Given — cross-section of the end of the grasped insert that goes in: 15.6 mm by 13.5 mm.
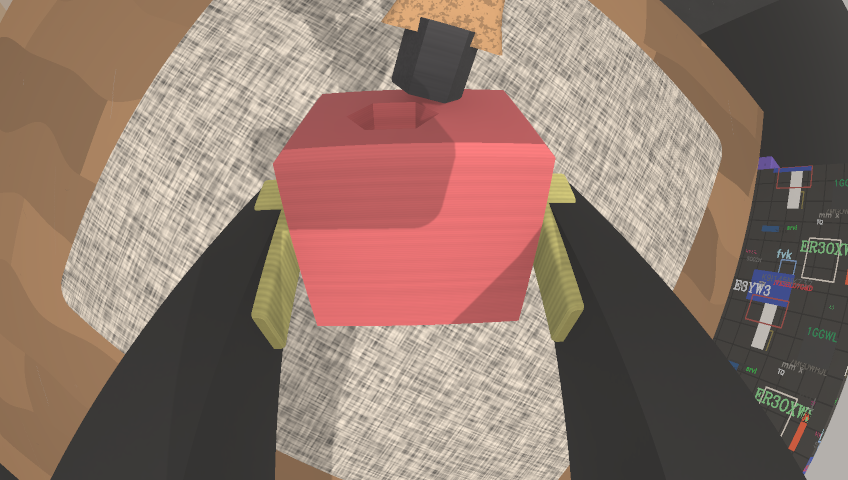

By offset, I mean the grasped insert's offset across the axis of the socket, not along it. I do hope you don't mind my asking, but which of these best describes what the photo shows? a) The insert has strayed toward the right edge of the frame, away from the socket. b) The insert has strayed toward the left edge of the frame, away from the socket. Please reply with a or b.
a
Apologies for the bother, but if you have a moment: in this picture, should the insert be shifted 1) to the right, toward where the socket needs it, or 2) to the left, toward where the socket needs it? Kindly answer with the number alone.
2
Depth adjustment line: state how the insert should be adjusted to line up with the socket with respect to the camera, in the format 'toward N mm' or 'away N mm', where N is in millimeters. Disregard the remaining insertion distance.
toward 9.1 mm
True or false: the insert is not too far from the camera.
False
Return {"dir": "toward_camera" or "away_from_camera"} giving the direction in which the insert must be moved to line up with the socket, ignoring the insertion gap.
{"dir": "toward_camera"}
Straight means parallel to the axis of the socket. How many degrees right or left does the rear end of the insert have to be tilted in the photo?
16° left.
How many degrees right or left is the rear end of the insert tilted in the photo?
16° right.
